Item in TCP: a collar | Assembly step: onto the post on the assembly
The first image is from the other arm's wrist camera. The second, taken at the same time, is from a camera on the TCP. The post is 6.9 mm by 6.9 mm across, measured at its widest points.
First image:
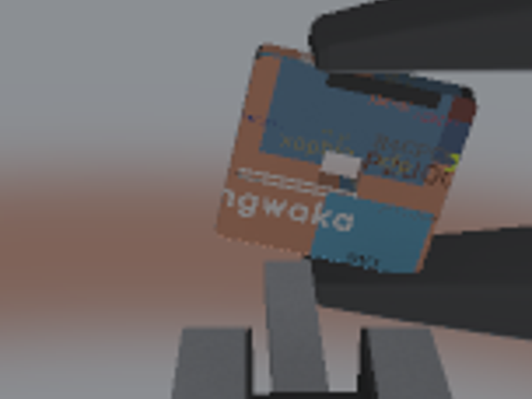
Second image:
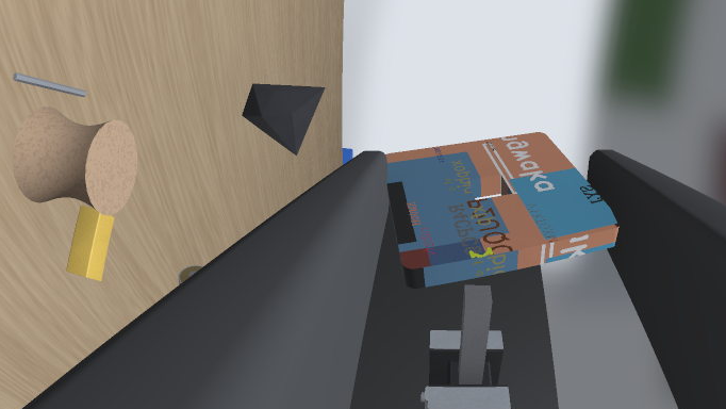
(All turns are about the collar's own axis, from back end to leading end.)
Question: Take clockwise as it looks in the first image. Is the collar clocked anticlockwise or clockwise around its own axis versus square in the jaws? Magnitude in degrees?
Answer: 12° clockwise
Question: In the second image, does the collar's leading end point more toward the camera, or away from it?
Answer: away
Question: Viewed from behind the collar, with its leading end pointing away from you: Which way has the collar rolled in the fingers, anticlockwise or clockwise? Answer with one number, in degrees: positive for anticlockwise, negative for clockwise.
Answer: 12
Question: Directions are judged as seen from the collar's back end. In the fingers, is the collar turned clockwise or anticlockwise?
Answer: anticlockwise
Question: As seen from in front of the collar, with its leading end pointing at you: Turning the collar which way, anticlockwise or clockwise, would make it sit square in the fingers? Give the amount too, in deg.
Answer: 12° anticlockwise
